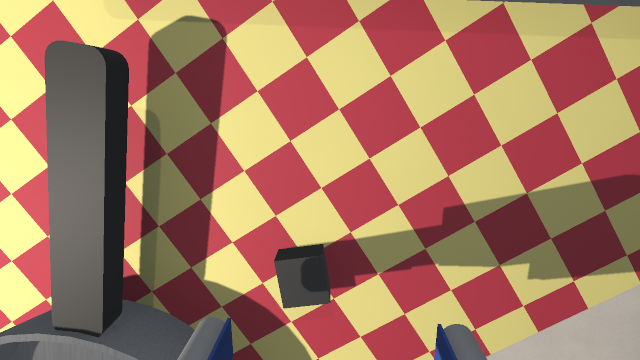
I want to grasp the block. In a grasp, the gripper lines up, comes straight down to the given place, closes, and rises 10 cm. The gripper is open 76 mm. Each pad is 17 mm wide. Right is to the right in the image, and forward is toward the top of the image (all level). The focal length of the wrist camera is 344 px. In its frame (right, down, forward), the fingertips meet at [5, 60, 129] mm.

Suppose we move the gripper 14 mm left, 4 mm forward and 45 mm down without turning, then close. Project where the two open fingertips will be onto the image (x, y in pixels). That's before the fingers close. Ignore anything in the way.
[231, 269] and [382, 272]

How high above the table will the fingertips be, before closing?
5 mm

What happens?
It's held firmly, and lifts cleanly.
